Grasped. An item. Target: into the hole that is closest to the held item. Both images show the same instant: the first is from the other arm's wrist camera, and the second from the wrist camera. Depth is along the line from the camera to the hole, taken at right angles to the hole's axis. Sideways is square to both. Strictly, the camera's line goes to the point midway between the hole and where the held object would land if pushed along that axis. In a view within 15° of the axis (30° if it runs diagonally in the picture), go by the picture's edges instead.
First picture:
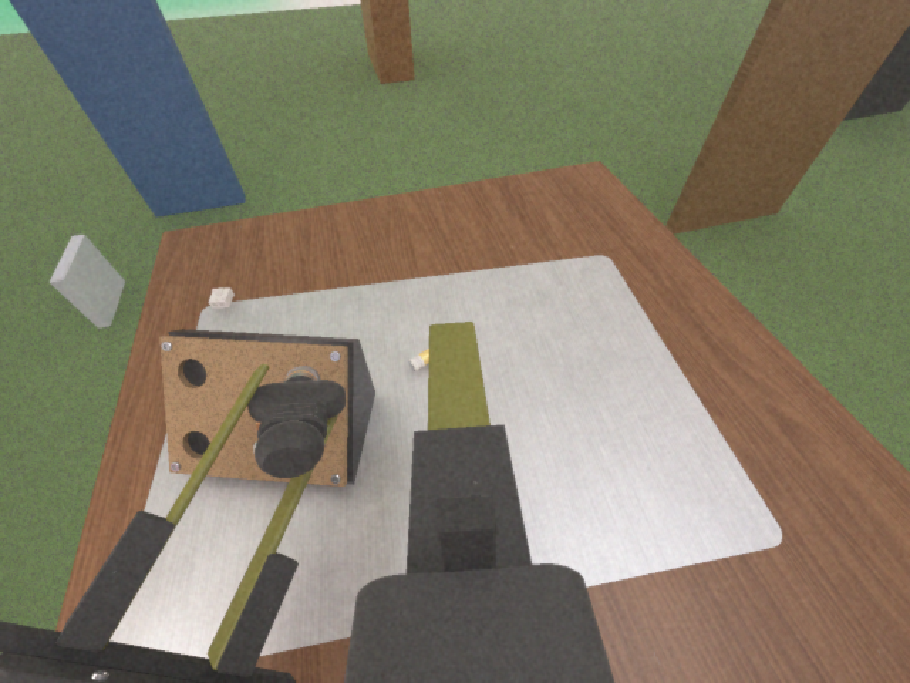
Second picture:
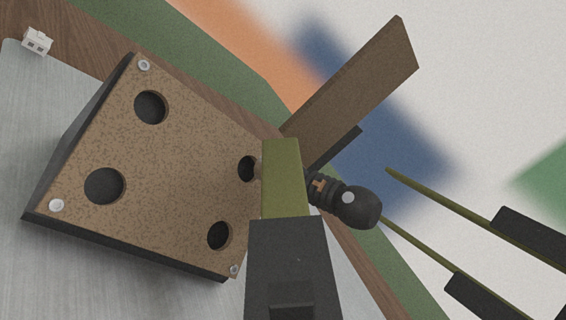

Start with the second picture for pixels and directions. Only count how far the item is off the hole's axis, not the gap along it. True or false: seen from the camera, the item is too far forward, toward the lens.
False
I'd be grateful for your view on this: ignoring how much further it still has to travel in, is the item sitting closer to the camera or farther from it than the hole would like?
farther
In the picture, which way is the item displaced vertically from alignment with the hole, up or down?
Up
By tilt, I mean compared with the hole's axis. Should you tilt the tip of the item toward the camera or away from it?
away
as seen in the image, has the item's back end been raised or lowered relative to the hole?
it's been lowered.
